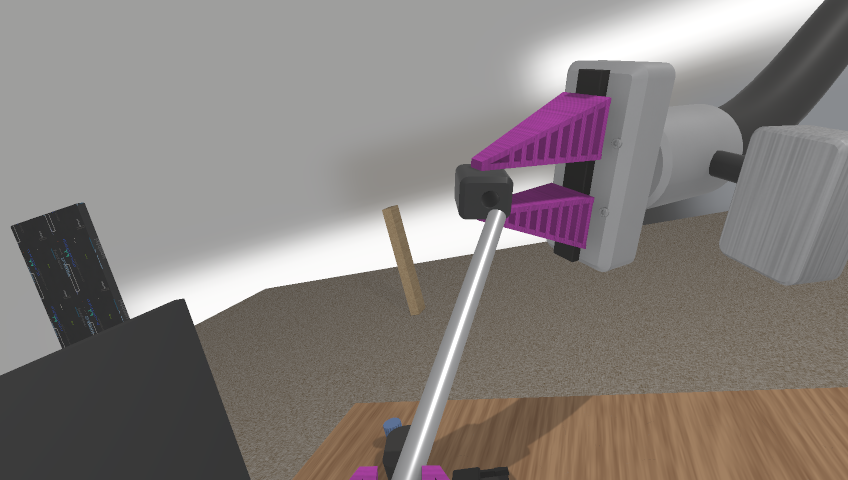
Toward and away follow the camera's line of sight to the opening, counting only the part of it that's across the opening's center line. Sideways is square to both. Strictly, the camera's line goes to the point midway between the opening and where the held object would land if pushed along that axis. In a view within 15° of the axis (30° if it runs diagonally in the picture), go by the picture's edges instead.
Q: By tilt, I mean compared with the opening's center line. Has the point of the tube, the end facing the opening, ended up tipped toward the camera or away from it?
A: Toward the camera

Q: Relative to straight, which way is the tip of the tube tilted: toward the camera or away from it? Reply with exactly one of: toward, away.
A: toward

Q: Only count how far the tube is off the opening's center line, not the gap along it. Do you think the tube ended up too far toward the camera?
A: Yes

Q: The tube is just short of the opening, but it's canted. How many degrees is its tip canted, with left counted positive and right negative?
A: -29°
